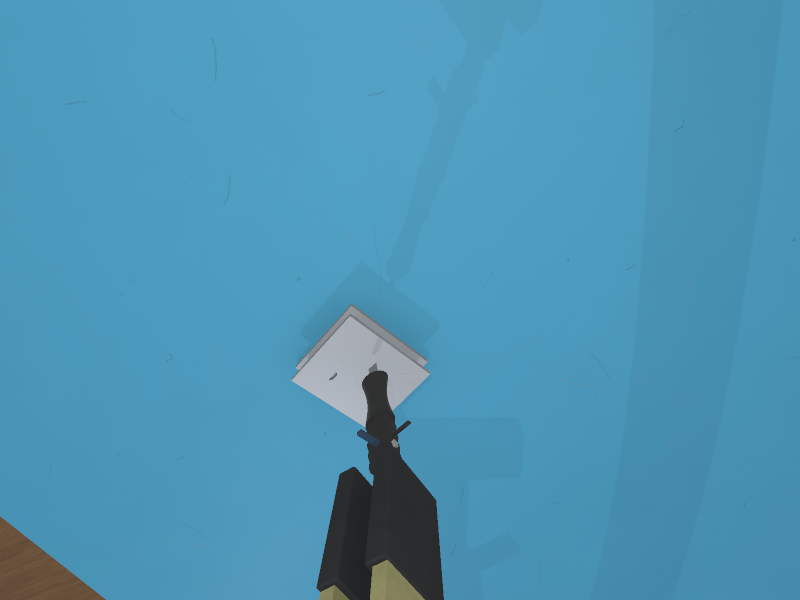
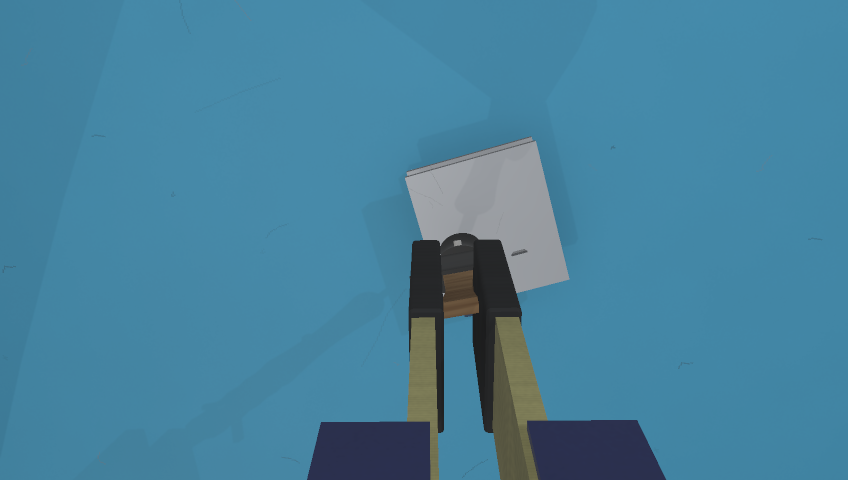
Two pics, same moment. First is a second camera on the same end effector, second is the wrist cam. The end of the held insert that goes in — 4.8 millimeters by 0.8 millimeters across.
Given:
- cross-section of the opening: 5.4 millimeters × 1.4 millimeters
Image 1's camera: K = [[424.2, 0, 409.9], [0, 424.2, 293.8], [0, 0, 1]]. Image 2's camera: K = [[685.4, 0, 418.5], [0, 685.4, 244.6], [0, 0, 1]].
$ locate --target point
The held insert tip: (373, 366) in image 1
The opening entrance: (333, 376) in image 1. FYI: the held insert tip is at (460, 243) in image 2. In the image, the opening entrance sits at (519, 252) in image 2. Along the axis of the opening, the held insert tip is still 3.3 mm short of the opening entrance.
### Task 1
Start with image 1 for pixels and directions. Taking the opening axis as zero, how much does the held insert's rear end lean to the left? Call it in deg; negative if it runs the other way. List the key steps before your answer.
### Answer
Tip at (373, 366)
30 mm back along its center line: (379, 415)
If it were straight, that would be at (372, 410)
The difference has a component of 7.7 px to the right
At about 2.65 px/mm, that's 7.7 / 2.65 = 2.9 mm
Its rear end leans asin(2.9 / 30) = 6° that way, so its tip points to the left
Final answer: -6

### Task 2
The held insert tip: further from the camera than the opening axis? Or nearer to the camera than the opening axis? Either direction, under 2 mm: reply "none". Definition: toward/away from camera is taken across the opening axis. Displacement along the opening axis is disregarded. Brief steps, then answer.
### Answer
Image 1: tip at (373, 366), opening at (333, 376)
Image 2: tip at (460, 243), opening at (519, 252)
Let g be the gap along the axis, d the offset away from image 1's camera, and s the offset to the right in image 1
s ≈ 16.9 mm
In image 1 it looks -6.7 mm out along the axis: 0.57 g + 0.82 d - 0.06 s = -6.7
In image 2 it looks -16.1 mm across the axis (right is positive): 0.88 d - 0.47 s = -16.1
Solving: g = 3.4 mm, d = -9.3 mm
Final answer: nearer

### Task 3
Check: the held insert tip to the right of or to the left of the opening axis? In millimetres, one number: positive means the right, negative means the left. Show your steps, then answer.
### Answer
Tip at (373, 366), opening at (333, 376)
Gap along the axis ≈ 3.3 mm
Pushed straight in, it lands at (373, 362)
Its miss has a component of 38.0 px to the right
Scale that way ≈ 2.24 px/mm
Offset = 38.0 / 2.24 = 17.0 mm
Final answer: +17.0

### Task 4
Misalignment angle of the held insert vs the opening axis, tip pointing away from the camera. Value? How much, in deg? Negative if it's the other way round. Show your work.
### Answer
If it were straight, the held insert would be seen about 33° from end-on
It's seen about 38° from end-on
Its rear end leans 38 - 33 = 5° further from the camera, so its tip points nearer to the camera
Final answer: -5
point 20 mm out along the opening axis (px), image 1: (328, 404)
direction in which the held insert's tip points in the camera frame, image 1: [-0.15, -0.47, 0.87]
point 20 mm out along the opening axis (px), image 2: (526, 271)
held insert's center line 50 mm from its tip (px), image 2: (460, 275)
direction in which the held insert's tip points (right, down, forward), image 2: [0.06, -0.16, 0.99]
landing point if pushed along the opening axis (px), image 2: (460, 240)

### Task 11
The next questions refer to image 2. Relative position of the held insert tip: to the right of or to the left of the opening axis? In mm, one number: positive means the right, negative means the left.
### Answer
-17.3

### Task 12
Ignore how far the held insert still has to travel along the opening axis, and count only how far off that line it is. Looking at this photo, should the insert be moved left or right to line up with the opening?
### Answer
It should be moved right.
